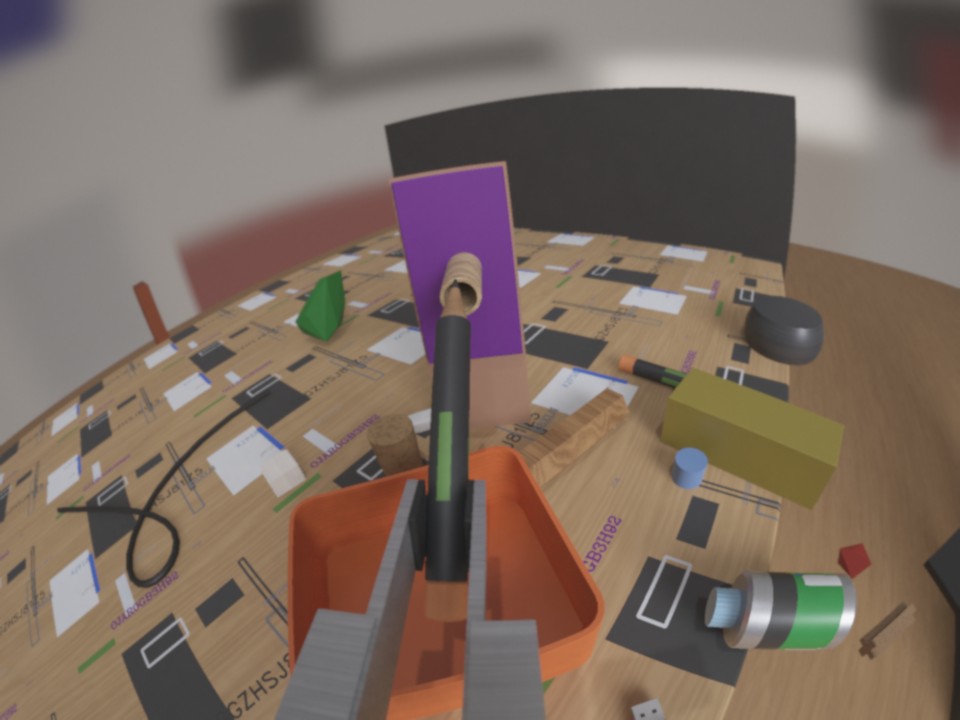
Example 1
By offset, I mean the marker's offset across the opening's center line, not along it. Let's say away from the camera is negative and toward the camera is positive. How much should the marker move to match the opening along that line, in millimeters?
-13 mm

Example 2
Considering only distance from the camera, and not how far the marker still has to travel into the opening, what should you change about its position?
Move it farther from the camera

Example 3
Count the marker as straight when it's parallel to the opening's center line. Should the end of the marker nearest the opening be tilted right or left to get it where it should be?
right

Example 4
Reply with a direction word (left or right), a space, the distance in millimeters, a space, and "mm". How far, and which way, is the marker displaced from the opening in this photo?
left 4 mm

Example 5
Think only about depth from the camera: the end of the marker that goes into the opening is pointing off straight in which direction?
Toward the camera
